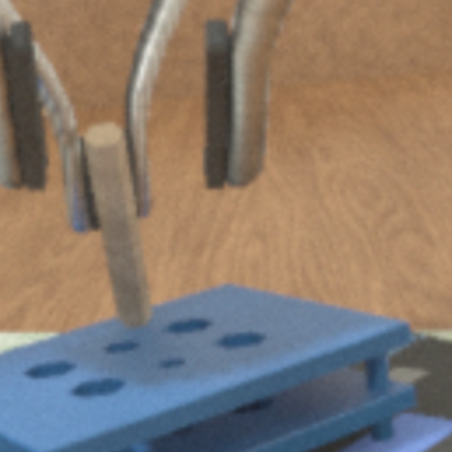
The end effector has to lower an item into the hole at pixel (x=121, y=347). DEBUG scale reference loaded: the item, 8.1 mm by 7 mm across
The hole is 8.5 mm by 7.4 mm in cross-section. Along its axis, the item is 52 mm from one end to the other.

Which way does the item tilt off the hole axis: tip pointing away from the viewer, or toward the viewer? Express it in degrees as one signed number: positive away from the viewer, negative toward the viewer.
31.1

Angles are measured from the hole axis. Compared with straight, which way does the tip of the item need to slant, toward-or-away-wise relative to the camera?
Toward the camera

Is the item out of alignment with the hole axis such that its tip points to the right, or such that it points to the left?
right

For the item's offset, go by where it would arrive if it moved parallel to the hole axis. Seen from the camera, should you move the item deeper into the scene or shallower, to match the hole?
Shallower

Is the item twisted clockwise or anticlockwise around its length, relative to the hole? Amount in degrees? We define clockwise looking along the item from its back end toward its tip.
Hard to tell from this view: probably between 8.0° clockwise and 39.0° anticlockwise. I'd look again from closer, or from another side.
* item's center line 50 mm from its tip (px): [105, 144]
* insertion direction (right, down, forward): [0.12, 0.94, 0.31]
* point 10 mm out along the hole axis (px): [114, 302]
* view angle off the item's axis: 44.0°
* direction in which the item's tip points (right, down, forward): [0.09, 0.65, 0.76]
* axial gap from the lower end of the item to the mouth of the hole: 0.2 cm
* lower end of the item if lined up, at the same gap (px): [119, 338]
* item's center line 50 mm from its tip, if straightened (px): [104, 97]
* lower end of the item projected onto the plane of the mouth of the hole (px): [136, 324]
